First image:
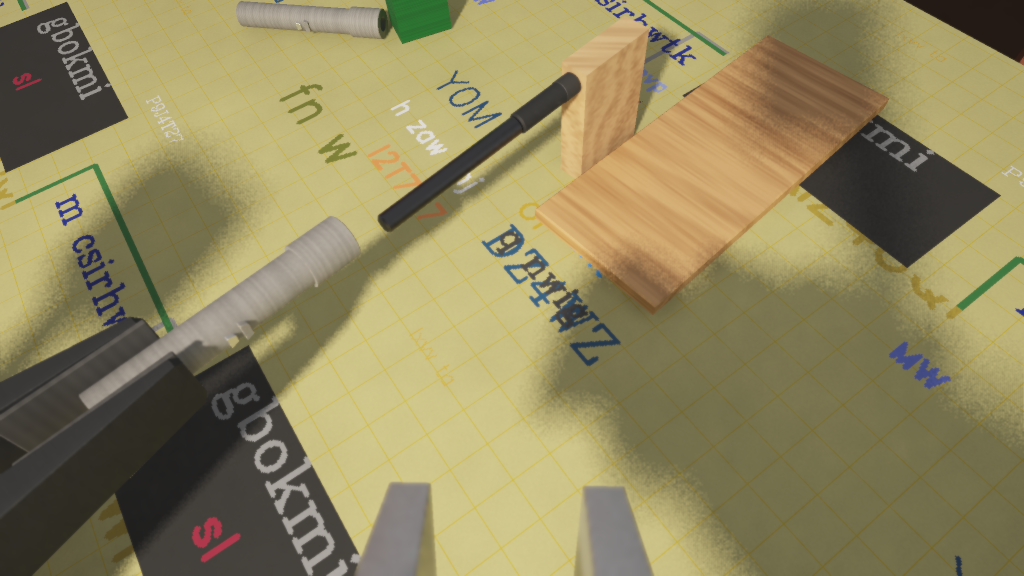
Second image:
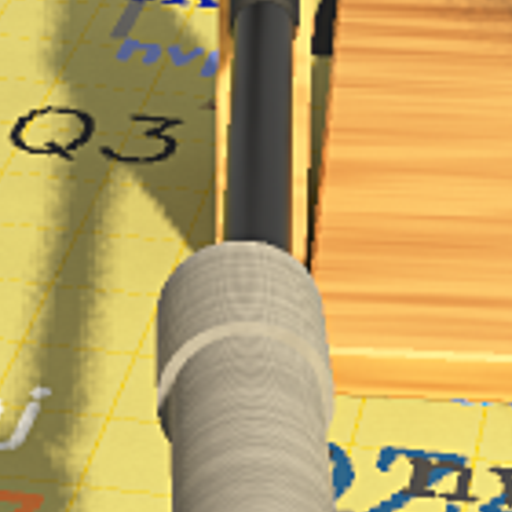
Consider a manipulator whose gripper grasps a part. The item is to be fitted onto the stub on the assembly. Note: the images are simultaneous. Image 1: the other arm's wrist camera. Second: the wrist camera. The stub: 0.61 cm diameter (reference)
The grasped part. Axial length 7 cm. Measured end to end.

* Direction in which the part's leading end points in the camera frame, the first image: [0.67, -0.60, 0.43]
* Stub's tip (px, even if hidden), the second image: (254, 297)
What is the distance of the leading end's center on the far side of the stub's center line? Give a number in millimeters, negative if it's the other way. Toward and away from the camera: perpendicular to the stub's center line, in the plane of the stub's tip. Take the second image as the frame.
-4.7
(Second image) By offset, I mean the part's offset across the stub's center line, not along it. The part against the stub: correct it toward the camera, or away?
away
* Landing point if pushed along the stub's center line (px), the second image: (242, 247)
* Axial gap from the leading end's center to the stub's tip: 10.9 mm
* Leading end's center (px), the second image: (239, 315)
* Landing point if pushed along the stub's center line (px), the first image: (376, 212)
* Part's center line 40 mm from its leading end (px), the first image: (215, 328)
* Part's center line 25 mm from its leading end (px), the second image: (251, 473)
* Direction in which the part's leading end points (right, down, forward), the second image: [-0.02, -0.47, 0.88]
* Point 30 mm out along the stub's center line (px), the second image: (248, 506)
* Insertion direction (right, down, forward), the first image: [0.71, -0.62, 0.34]
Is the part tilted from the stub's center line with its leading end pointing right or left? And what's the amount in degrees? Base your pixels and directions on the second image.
Left, 3°
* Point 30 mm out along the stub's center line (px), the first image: (294, 291)
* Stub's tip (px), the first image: (382, 225)
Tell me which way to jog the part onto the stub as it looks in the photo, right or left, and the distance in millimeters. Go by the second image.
Right, 1.2 millimeters
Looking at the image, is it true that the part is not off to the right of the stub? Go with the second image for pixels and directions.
Yes
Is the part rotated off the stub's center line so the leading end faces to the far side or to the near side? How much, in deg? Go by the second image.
Far side, 5°
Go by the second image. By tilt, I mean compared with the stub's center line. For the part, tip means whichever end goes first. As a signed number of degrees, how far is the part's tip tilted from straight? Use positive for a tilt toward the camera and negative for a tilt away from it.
-5°
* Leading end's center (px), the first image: (345, 235)
